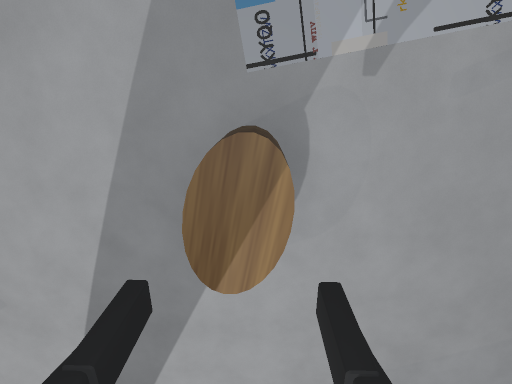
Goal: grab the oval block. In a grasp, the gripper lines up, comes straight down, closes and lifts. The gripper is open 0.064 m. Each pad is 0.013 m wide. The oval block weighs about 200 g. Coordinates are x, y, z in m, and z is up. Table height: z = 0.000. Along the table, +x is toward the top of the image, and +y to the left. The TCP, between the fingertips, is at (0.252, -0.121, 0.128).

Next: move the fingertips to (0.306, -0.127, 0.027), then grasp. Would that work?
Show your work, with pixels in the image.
Open fingertips: (208, 127) and (303, 127)
Their height above the table: 0.027 m
Way in: clear.
The fingers overlap it by 0.018 m from their tips.
They only catch its edge, so the first finger pushes it aside.
Answer: No.
